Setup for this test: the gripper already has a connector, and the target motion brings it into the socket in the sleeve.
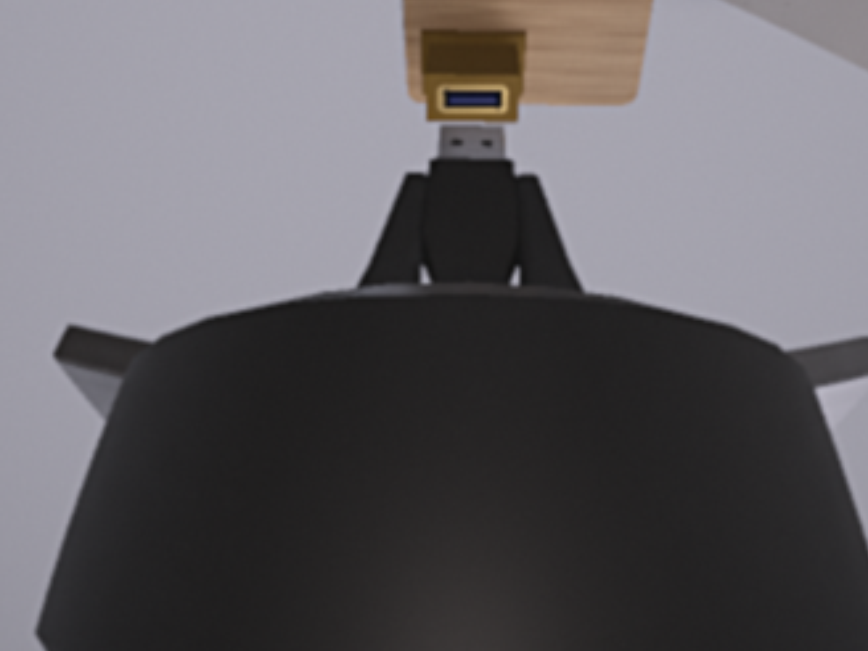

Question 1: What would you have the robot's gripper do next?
It's lined up and straight, so push it straight in.
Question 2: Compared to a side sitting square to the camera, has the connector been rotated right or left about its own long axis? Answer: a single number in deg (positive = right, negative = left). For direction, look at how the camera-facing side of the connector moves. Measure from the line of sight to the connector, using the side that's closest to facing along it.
0
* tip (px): (471, 133)
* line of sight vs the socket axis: 34°
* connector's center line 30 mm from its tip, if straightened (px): (470, 253)
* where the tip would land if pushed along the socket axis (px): (472, 99)
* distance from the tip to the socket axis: 0.0 mm
